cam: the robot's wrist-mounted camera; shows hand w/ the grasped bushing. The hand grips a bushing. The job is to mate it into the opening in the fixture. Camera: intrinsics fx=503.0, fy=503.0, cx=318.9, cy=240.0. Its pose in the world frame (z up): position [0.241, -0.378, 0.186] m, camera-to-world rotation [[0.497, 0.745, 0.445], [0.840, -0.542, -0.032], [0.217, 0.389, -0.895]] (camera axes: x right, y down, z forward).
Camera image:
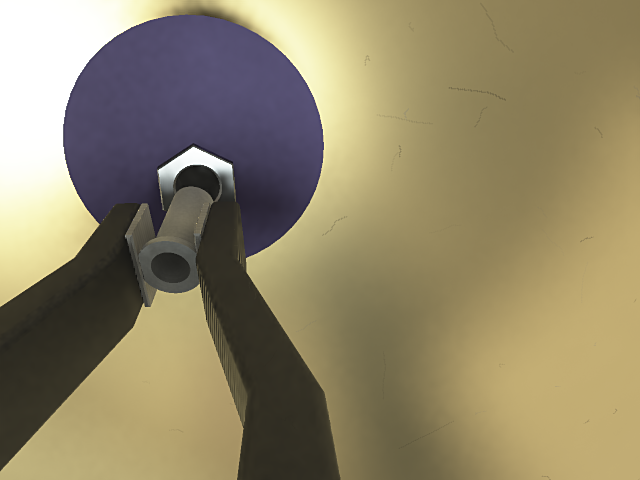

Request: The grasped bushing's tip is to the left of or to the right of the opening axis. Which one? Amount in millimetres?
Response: Left, 1 mm
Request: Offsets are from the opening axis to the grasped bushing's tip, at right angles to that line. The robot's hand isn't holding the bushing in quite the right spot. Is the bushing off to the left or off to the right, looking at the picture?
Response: It's off to the left.
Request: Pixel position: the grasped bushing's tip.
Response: (193, 204)
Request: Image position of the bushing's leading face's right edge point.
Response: (214, 206)
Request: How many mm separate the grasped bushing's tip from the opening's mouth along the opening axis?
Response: 4 mm
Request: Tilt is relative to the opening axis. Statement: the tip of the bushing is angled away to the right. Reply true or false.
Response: true
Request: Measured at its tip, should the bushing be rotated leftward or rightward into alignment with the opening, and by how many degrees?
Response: Leftward, 10°
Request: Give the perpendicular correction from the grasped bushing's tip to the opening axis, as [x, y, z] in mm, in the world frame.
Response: [-2.5, 3.3, 0.0]
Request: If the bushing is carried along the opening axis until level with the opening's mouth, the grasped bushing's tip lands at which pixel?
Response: (193, 200)
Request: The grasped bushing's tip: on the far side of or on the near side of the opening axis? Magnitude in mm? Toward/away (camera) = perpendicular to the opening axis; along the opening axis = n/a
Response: Far side, 4 mm
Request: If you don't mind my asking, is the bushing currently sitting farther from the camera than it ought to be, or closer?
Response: farther
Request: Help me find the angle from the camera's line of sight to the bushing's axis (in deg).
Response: 33 degrees
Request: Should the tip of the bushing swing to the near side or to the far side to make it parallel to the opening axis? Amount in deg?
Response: Far side, 13 degrees
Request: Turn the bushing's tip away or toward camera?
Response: away
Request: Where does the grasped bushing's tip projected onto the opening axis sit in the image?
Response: (197, 191)
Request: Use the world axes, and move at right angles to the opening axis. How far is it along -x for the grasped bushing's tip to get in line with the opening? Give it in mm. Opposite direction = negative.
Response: 3
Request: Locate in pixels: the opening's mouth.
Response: (197, 187)
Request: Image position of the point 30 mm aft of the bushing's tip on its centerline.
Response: (171, 267)
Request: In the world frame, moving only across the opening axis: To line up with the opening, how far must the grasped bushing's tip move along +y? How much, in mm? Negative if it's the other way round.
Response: 3
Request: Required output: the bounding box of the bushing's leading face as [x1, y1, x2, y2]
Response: [172, 186, 214, 221]
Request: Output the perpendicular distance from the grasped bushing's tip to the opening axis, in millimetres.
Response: 4 mm
